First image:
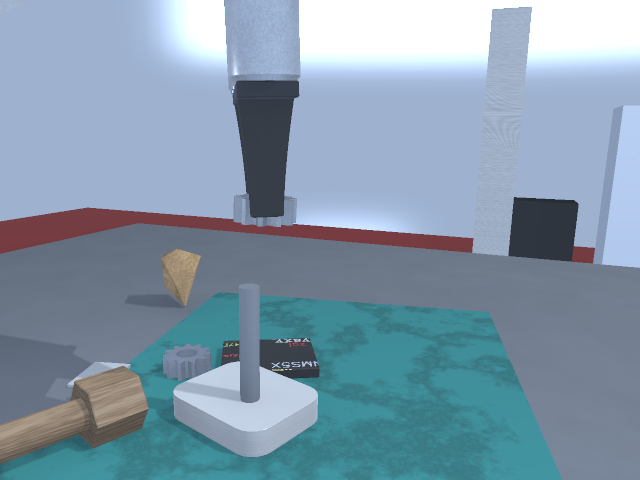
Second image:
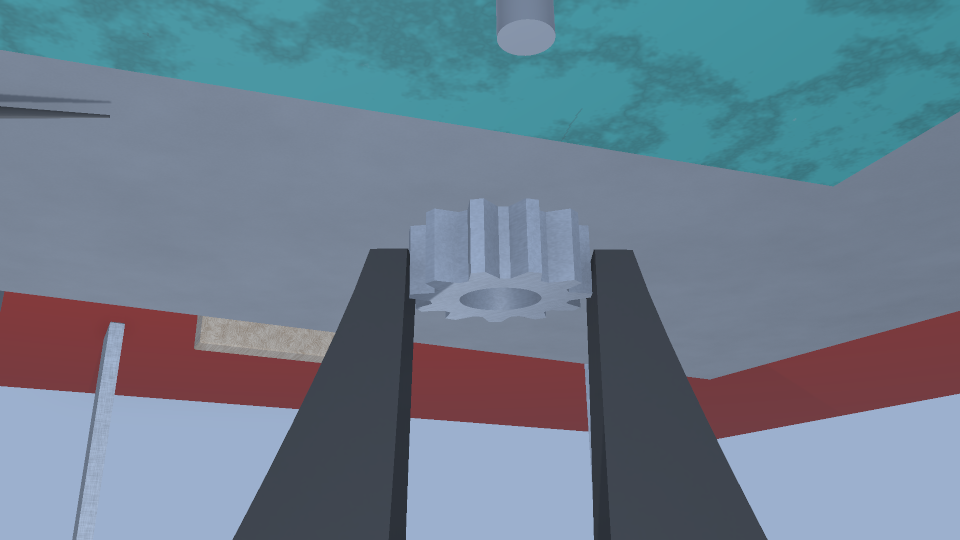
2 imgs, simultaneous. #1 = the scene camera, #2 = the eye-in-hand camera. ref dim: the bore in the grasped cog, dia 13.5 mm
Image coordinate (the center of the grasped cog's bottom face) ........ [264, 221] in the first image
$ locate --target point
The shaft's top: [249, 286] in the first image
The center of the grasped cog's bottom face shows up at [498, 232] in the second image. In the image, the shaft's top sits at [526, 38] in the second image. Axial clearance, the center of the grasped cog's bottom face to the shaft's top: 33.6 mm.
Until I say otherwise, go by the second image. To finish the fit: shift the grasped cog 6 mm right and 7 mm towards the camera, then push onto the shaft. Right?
No. Tilt the grasped cog's rear end 2° towards the camera, pivoting on its leading end. Then make that move, and guide it straight on.
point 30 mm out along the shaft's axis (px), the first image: [248, 227]
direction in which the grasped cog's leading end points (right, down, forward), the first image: [-0.06, 0.98, 0.20]
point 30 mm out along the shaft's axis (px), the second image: [532, 193]
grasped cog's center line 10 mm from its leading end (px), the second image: [500, 289]
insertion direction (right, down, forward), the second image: [-0.01, -0.94, 0.35]
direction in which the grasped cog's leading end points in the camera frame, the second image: [-0.02, -0.95, 0.31]
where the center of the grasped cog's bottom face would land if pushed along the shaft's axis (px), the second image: [494, 64]
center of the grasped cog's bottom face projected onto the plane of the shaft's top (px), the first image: [264, 289]
